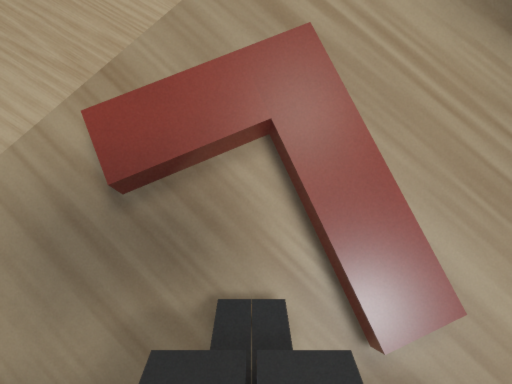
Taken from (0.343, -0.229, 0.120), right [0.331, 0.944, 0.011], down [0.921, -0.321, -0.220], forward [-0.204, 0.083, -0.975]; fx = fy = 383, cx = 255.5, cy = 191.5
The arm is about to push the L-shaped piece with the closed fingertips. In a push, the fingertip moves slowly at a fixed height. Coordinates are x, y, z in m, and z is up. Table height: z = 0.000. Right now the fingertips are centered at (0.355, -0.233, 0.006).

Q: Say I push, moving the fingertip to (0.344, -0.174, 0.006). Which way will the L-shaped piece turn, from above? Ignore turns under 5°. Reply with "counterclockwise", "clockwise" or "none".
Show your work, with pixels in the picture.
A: The push goes from (251, 321) to (423, 217).
In the picture, it goes mostly right.
The center of mass is at (283, 158).
The push's line passes below the center of mass.
Pushing right, below the center of mass, turns it counterclockwise.
Answer: counterclockwise
